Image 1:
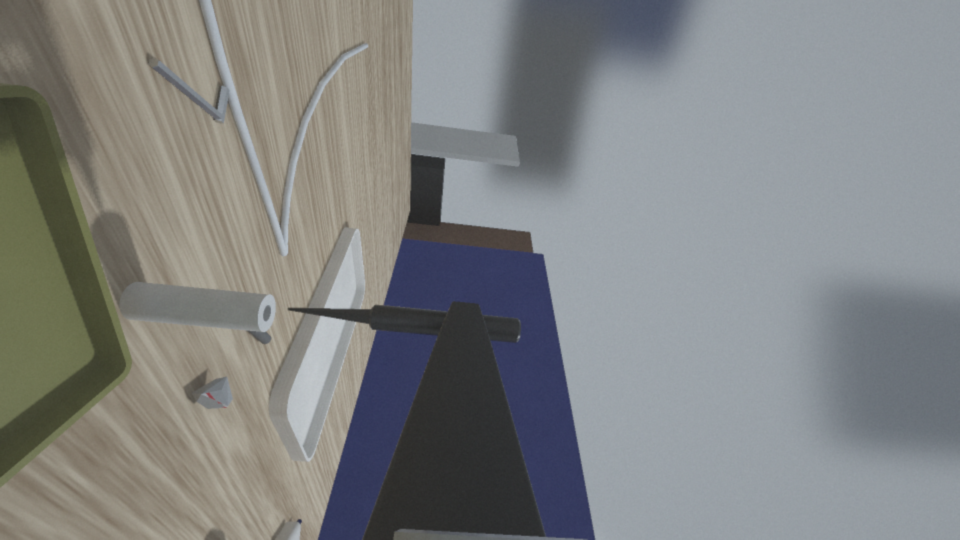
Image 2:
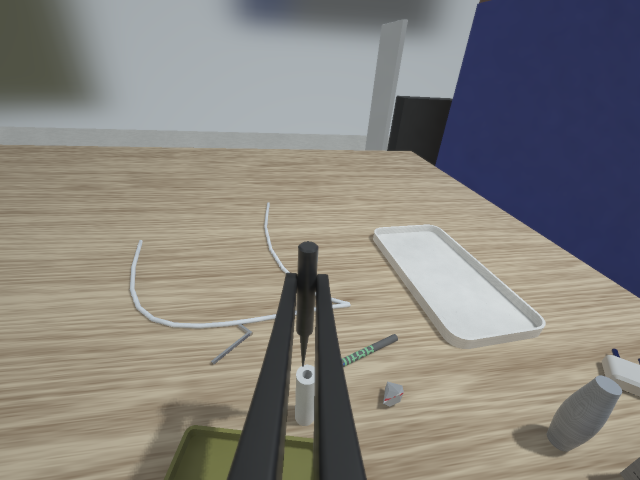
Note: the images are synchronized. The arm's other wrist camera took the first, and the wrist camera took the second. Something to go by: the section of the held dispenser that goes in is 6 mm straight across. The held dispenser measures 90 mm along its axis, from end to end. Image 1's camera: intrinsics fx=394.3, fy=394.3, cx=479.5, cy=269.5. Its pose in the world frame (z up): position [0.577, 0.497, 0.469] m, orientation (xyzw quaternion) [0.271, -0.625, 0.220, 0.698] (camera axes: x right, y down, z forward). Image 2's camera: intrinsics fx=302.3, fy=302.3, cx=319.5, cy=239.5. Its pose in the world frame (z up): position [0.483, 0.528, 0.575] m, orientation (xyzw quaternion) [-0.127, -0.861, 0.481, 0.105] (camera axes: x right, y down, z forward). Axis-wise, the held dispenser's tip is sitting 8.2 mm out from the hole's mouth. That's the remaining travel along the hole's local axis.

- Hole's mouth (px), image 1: (267, 313)
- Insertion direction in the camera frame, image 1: [-0.99, -0.10, -0.07]
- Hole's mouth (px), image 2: (307, 374)
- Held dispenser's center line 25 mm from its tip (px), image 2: (304, 338)

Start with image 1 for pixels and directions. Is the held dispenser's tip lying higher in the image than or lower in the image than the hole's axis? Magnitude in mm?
2.3 mm higher
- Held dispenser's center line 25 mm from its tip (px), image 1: (354, 315)
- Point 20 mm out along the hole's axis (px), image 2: (308, 353)
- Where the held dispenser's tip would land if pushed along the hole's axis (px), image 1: (265, 306)
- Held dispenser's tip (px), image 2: (302, 366)
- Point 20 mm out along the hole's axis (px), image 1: (320, 318)

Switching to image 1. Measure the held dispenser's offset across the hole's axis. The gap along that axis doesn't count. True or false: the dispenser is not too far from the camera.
True

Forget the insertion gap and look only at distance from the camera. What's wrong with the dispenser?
Too close to the camera.
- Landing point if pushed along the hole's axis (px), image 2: (302, 374)
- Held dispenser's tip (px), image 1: (288, 308)
